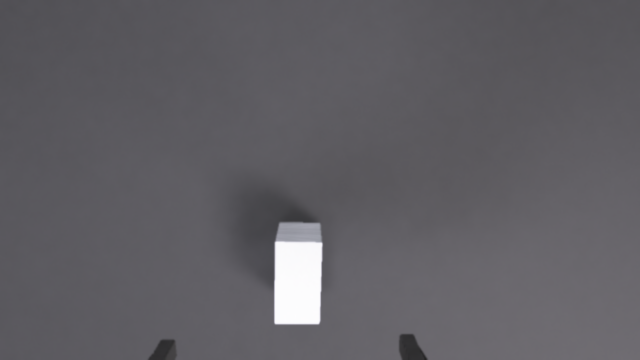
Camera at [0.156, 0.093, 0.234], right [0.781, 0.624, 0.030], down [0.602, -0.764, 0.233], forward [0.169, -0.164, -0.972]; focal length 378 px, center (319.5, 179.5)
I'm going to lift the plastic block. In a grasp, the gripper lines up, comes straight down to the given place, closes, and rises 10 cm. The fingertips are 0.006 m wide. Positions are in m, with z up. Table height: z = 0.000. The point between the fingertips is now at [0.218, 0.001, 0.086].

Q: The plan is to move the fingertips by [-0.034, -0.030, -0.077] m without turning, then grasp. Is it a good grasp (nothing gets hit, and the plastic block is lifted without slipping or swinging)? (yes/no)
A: no

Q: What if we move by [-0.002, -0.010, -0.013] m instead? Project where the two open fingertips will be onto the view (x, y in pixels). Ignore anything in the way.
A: [170, 341] and [376, 336]

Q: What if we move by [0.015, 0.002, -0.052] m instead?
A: [230, 299] and [399, 295]
